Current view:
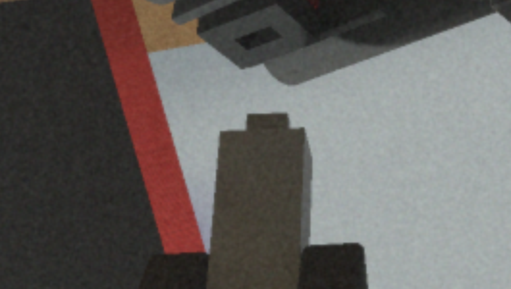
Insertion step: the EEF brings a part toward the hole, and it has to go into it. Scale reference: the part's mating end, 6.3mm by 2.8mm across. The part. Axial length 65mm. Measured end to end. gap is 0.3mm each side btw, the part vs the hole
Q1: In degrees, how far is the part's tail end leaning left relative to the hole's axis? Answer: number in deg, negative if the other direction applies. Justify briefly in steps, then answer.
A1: Tip at [268, 118]
20 mm back along its center line: [262, 234]
If it were straight, that would be at [265, 236]
The difference has a component of 3.2 px left
At about 7.02 px/mm, that's 3.2 / 7.02 = 0.5 mm
Its tail end leans asin(0.5 / 20) = 1° that way, so its tip points right
Answer: 1
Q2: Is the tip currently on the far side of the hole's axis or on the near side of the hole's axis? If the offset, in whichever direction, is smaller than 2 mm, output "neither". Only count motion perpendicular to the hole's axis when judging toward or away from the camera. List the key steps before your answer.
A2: Tip at [268, 118], hole at [258, 38]
Gap along the axis ≈ 13.0 mm
Pushed straight in, it lands at [271, 48]
Its miss has a component of 9.1 px to the far side
Scale that way ≈ 3.65 px/mm
Offset = 9.1 / 3.65 = 2.5 mm
Answer: far side
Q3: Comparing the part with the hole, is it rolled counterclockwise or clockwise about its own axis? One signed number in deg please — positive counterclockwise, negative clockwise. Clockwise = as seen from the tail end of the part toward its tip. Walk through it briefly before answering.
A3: Across its tip, its midline runs from [248, 118] to [289, 117]
Matched to the hole, that would run from [252, 123] to [285, 112]
So it's rolled about 26° clockwise
Answer: -26
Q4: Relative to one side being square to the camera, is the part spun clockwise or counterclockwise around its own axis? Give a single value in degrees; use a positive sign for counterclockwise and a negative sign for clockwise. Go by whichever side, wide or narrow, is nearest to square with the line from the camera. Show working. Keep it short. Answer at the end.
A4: Across its tip, its midline runs from [248, 118] to [289, 117]
Square to the camera, that would run from [248, 116] to [289, 119]
So it's rolled about 11° counterclockwise
Answer: 11
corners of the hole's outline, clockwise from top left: [233, 39], [270, 26], [283, 37], [247, 50]
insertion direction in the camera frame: [-0.05, -0.87, 0.48]
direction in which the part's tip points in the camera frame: [-0.04, -0.86, 0.51]
